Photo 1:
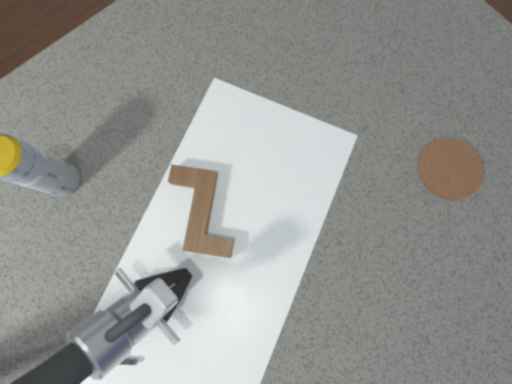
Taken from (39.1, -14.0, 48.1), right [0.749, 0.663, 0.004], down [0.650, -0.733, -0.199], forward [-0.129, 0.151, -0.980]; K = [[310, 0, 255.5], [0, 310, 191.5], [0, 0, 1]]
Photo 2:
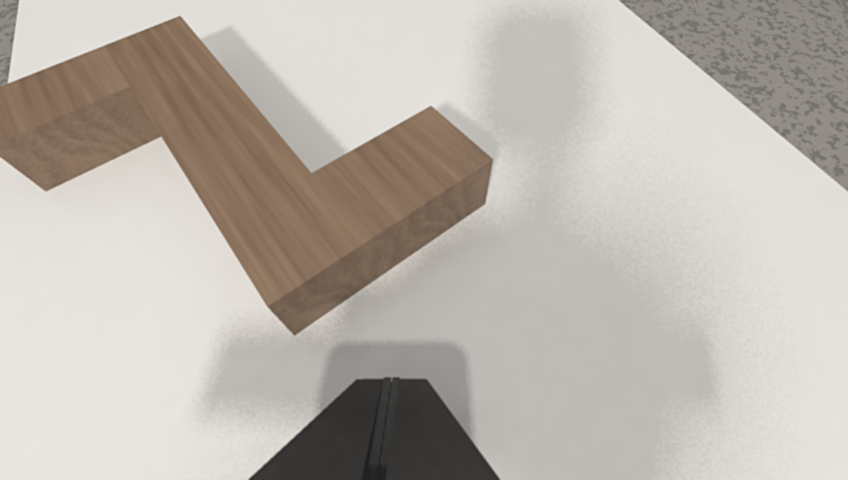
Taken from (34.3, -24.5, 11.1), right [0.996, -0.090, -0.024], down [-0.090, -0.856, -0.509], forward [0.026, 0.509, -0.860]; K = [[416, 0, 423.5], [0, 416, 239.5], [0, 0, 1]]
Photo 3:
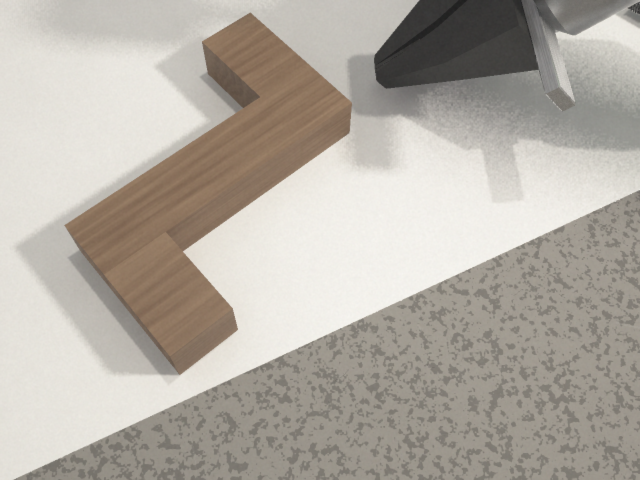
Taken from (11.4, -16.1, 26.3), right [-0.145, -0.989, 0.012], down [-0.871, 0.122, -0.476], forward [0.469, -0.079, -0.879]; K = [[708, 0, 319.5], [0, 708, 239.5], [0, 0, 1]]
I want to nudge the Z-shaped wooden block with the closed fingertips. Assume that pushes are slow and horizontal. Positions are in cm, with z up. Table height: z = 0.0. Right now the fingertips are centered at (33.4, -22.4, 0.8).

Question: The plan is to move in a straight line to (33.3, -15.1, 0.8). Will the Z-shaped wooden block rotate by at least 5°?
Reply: Yes

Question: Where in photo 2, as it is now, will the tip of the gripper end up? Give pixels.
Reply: (375, 157)

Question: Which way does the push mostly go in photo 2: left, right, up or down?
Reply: up

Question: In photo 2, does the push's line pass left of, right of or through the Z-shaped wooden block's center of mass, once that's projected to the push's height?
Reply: Right of it

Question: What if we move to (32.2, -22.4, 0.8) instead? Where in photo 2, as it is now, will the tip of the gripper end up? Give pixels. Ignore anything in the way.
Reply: (339, 392)

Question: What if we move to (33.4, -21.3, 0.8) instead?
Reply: (390, 342)

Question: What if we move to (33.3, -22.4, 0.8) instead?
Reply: (388, 387)
